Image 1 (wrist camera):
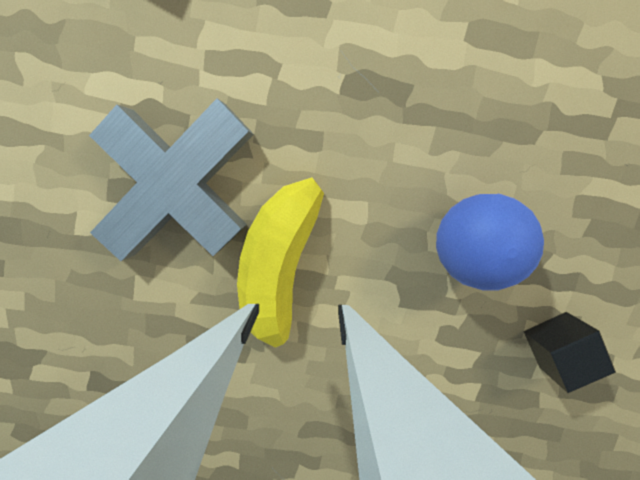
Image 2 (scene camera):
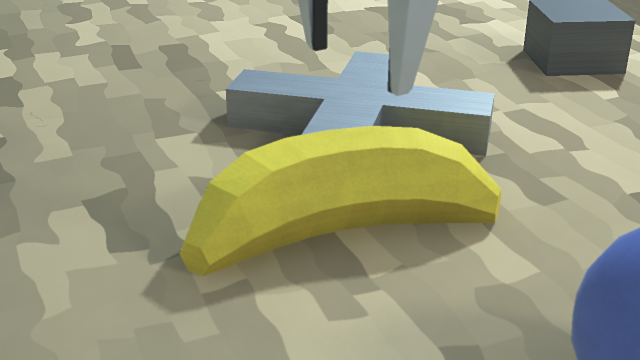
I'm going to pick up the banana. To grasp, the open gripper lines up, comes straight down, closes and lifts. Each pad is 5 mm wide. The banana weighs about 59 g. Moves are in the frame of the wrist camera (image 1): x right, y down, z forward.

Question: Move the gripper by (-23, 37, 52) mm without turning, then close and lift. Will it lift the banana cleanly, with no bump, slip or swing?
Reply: No
